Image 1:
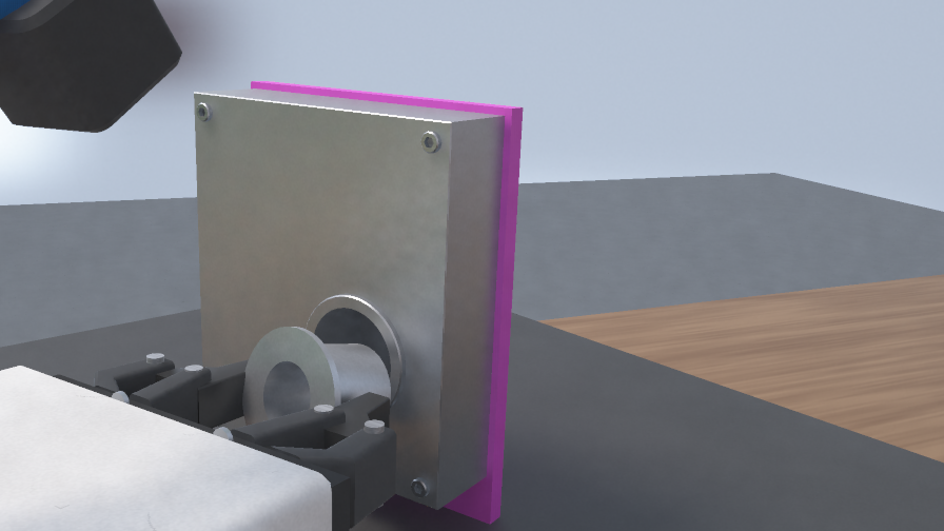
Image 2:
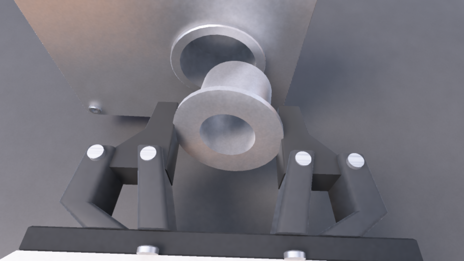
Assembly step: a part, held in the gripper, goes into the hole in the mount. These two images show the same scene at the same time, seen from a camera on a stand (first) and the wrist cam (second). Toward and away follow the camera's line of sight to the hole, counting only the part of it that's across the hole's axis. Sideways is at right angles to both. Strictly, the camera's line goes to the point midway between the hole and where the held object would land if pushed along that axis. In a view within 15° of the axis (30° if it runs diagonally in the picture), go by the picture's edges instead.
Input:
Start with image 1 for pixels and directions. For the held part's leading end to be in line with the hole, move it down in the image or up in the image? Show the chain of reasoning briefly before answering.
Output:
Leading end at (355, 392), hole at (350, 357)
Gap along the axis ≈ 6.7 mm
Pushed straight in, it lands at (371, 384)
Its miss has a component of 33.5 px down in the image
Scale that way ≈ 3.57 px/mm
Offset = 33.5 / 3.57 = 9.4 mm
Answer: Up
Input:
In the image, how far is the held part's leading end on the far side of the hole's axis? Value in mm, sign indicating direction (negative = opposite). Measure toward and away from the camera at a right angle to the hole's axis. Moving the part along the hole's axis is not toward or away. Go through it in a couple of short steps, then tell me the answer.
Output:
Image 1: leading end at (355, 392), hole at (350, 357)
Image 2: leading end at (236, 91), hole at (218, 66)
Let g be the gap along the axis, d the offset away from image 1's camera, and s the offset downward in image 1
s ≈ 9.4 mm
In image 1 it looks 2.2 mm out along the axis: 0.7 g + 0.71 d - 0.02 s = 2.2
In image 2 it looks 8.0 mm across the axis (right is positive): -0.82 d + 0.57 s = 8.0
Solving: g = 6.7 mm, d = -3.2 mm
Answer: -3.2
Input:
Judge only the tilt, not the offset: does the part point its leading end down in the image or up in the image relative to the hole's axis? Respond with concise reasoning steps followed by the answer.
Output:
Leading end at (355, 392)
20 mm back along its center line: (299, 396)
If it were straight, that would be at (305, 415)
The difference has a component of 19.9 px up in the image
At about 3.9 px/mm, that's 19.9 / 3.9 = 5.1 mm
Its back end leans asin(5.1 / 20) = 15° that way, so its leading end points down in the image
Answer: Down
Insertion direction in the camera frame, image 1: [0.55, -0.19, 0.81]
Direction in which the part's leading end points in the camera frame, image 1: [0.63, 0.05, 0.78]
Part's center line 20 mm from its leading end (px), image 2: (229, 126)
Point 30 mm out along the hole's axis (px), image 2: (212, 132)
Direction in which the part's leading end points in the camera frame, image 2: [0.14, -0.68, 0.72]
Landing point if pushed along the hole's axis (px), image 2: (237, 78)
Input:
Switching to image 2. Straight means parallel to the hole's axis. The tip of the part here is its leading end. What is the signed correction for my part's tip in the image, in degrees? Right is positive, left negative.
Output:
-7°
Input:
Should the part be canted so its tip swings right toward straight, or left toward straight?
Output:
Left
